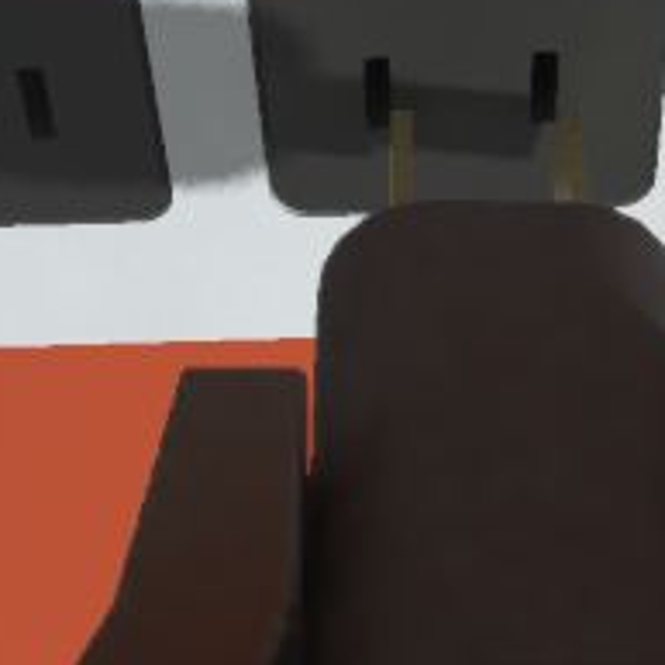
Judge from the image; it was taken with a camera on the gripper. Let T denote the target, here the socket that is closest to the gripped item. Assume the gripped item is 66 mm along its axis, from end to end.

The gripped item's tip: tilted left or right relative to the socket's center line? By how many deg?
left, 1°
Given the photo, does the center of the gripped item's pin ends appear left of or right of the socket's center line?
right
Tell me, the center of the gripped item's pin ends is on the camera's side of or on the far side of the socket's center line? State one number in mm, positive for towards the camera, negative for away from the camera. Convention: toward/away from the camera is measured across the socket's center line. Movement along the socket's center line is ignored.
-3.7
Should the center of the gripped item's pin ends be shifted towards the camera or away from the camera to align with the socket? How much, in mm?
towards, 3.7 mm
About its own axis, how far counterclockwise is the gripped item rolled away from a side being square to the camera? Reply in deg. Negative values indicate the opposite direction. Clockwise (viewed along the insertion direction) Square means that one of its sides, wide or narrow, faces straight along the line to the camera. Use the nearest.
-7
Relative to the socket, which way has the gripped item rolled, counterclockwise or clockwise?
clockwise
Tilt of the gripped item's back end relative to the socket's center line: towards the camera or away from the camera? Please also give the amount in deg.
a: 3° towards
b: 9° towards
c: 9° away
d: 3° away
b
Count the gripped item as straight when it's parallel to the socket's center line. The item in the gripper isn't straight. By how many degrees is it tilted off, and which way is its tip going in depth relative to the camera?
9°, tip away from the camera
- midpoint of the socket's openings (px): (461, 90)
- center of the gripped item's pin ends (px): (482, 144)
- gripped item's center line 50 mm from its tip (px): (520, 605)
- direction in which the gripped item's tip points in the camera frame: [-0.02, -0.67, 0.74]
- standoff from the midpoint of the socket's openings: 1.9 mm
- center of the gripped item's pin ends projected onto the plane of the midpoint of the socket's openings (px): (481, 127)
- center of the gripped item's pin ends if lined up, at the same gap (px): (461, 107)
